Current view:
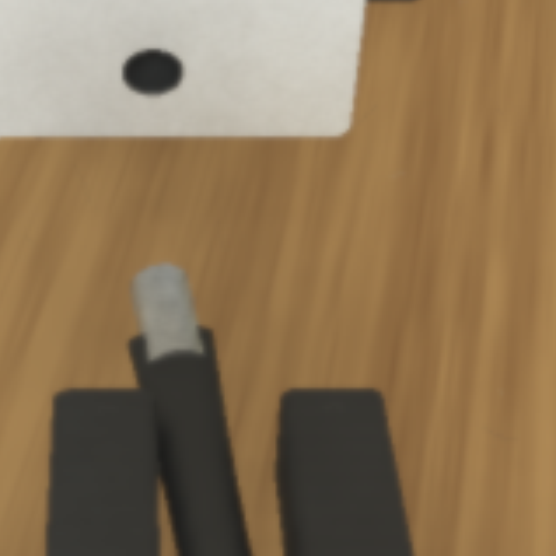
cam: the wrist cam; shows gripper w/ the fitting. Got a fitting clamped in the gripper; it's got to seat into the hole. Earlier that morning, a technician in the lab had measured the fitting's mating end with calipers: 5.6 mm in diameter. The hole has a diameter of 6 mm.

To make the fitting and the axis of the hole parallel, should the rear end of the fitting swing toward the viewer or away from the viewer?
toward

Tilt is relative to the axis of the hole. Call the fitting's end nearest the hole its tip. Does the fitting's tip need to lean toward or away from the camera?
It needs to lean away from the camera.

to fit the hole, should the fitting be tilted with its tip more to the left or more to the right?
right

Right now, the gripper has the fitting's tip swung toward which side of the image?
Left

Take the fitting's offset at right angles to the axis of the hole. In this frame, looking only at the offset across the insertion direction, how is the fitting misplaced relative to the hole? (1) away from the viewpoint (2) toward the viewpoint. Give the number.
1

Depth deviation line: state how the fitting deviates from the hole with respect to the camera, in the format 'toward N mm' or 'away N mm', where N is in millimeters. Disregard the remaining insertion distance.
away 4.1 mm

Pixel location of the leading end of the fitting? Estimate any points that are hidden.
(158, 282)

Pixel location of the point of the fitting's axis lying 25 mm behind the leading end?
(211, 539)

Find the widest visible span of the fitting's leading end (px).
60 px

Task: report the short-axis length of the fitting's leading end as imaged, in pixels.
36 px

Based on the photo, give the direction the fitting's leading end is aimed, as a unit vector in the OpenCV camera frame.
[-0.16, -0.63, 0.76]

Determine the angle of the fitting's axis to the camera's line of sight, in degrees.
54.7°

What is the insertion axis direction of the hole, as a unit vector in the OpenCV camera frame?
[-0.01, -0.57, 0.82]

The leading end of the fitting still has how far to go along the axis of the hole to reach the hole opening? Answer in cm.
2.46 cm

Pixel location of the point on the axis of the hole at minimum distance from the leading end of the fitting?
(157, 252)

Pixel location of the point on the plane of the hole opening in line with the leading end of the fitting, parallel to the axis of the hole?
(153, 101)

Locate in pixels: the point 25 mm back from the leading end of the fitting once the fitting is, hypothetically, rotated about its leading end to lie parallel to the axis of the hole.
(165, 528)
